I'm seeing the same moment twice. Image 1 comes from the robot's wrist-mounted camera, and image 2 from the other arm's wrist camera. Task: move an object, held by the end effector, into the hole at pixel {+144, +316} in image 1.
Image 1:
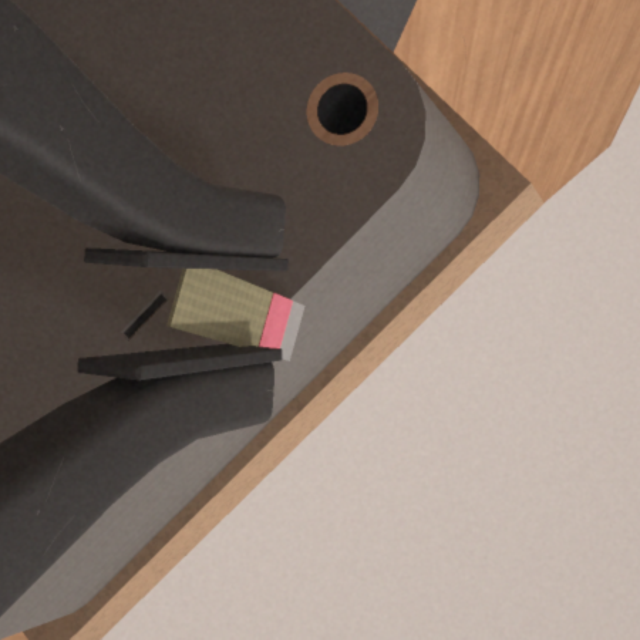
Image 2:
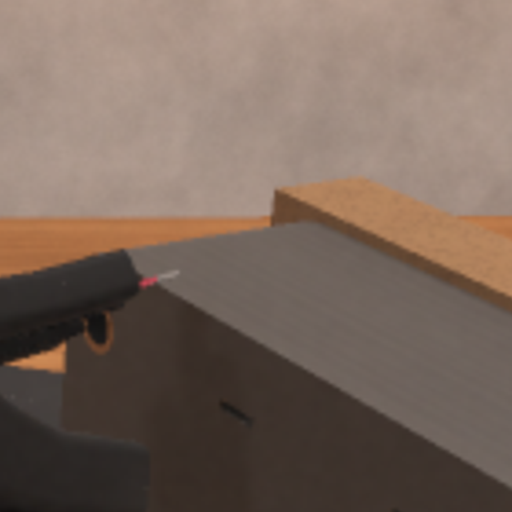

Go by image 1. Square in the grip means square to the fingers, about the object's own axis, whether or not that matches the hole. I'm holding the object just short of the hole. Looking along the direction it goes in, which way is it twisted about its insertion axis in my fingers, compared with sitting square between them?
Clockwise
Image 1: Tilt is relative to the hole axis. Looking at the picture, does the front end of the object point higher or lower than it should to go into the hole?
lower
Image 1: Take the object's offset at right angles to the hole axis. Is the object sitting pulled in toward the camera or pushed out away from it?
Pulled in toward the camera, 22.6 mm.
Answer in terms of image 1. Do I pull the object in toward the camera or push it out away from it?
Push it out away from the camera, 22.6 mm.
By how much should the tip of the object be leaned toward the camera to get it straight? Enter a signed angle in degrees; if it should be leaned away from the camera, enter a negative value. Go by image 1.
-5°
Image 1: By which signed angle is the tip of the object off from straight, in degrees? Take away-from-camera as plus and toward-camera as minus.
-5°
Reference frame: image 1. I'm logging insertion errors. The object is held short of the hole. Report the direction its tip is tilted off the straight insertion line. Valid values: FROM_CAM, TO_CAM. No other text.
TO_CAM
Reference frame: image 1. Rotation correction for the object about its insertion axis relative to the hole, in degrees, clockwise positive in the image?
+31
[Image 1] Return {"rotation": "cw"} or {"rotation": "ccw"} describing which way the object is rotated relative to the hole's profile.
{"rotation": "ccw"}
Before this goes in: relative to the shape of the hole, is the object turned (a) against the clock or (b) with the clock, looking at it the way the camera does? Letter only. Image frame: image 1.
a
